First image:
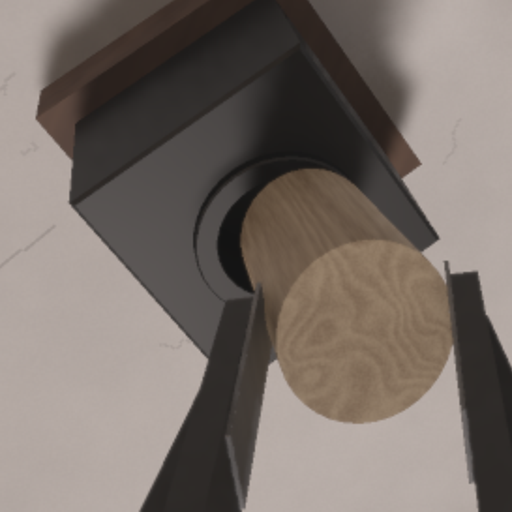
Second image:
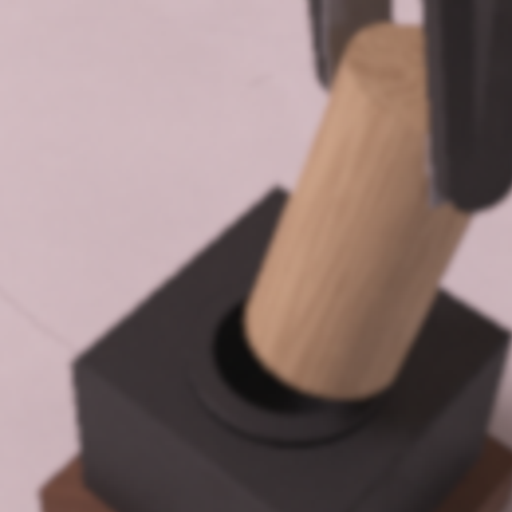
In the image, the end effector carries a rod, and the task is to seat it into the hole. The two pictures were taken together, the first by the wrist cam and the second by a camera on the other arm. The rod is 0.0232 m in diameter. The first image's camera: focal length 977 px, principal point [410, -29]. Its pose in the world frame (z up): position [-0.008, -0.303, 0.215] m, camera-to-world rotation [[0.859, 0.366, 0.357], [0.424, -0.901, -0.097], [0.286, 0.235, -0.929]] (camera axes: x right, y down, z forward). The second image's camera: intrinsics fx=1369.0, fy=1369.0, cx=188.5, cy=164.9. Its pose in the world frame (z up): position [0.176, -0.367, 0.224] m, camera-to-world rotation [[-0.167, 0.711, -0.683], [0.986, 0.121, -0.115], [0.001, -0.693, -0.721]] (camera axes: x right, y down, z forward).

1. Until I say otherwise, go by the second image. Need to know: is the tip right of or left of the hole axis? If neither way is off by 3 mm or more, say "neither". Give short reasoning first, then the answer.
Tip at [324, 334], hole at [289, 349]
Gap along the axis ≈ 6.8 mm
Pushed straight in, it lands at [320, 361]
Its miss has a component of 32.1 px right
Scale that way ≈ 6.71 px/mm
Offset = 32.1 / 6.71 = 4.8 mm
Answer: right
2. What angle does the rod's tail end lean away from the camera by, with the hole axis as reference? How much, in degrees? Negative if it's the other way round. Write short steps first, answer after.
Tip at [324, 334]
30 mm back along its center line: [390, 184]
If it were straight, that would be at [340, 194]
The difference has a component of 20.1 px away from the camera
At about 5.57 px/mm, that's 20.1 / 5.57 = 3.6 mm
Its tail end leans asin(3.6 / 30) = 7° that way, so its tip points towards the camera
Answer: +7
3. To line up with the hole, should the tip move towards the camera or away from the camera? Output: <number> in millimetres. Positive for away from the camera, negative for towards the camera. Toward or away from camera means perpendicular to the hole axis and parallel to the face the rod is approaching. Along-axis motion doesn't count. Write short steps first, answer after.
The second image: tip at [324, 334], hole at [289, 349]
The first image: tip at [308, 235], hole at [283, 238]
Let g be the gap along the axis, d the offset away from the second image's camera, and s the offset to the right in the second image
s ≈ 4.8 mm
In the second image it looks 2.7 mm out along the axis: 0.59 g + 0.8 d - 0.02 s = 2.7
In the first image it looks 1.0 mm out along the axis: 0.5 g - 0.55 d - 0.67 s = 1.0
Solving: g = 6.8 mm, d = -1.5 mm
Answer: +1.5
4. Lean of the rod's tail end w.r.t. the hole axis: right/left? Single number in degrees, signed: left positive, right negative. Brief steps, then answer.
Tip at [324, 334]
30 mm back along its center line: [390, 184]
If it were straight, that would be at [340, 194]
The difference has a component of 48.9 px right
At about 7.71 px/mm, that's 48.9 / 7.71 = 6.3 mm
Its tail end leans asin(6.3 / 30) = 12° that way, so its tip points left
Answer: -12
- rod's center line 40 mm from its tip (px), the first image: [355, 311]
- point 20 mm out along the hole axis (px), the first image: [303, 299]
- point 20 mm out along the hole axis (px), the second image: [297, 264]
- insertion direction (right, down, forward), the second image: [0.00, 0.69, 0.72]
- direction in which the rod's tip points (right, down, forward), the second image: [-0.23, 0.74, 0.64]
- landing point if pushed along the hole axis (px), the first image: [301, 217]
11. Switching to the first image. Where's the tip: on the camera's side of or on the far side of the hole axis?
camera's side
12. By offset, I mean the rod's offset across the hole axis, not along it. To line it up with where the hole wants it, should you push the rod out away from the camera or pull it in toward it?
Push out
